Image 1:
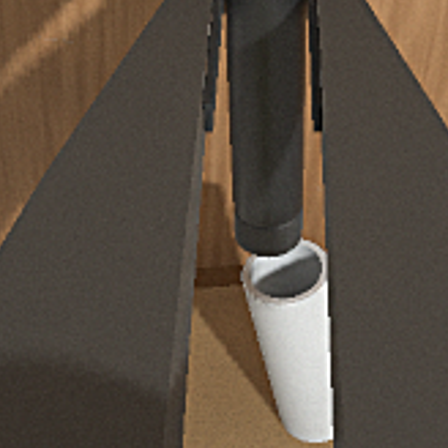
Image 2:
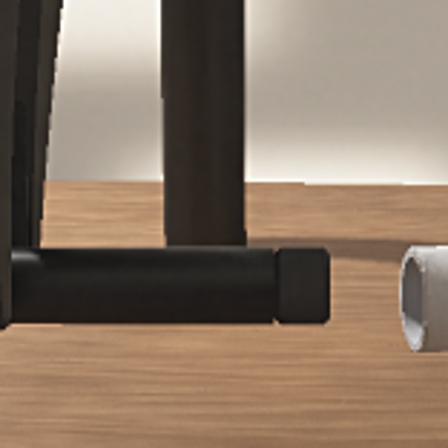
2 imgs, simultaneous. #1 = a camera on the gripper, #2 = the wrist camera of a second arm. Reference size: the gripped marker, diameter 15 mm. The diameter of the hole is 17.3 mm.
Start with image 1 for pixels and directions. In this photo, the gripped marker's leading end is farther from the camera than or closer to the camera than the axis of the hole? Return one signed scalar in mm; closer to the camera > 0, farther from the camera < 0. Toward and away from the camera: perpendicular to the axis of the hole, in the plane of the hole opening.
3.7
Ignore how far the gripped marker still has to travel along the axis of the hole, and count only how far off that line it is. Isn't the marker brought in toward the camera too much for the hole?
Yes
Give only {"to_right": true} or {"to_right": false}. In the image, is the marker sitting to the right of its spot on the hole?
{"to_right": false}
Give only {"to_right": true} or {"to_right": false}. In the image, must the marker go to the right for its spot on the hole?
{"to_right": true}
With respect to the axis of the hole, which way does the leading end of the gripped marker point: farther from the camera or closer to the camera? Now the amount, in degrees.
farther, 2°
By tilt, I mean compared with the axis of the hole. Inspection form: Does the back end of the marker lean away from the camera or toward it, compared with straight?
The back end leans 2° toward the camera.
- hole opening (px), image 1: (286, 270)
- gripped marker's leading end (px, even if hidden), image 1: (268, 234)
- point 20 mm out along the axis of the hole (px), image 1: (273, 213)
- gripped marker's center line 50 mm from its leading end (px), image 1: (266, 55)
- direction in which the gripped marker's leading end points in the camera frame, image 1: [0.00, 0.84, 0.54]
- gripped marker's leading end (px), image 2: (329, 286)
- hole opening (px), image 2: (412, 300)
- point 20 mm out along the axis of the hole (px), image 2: (314, 304)
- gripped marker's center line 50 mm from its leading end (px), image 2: (76, 286)
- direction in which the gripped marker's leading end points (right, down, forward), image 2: [0.99, 0.00, 0.15]
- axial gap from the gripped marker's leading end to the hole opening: 17.4 mm
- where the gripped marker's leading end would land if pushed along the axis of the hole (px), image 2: (414, 282)
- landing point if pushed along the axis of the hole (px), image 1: (279, 284)
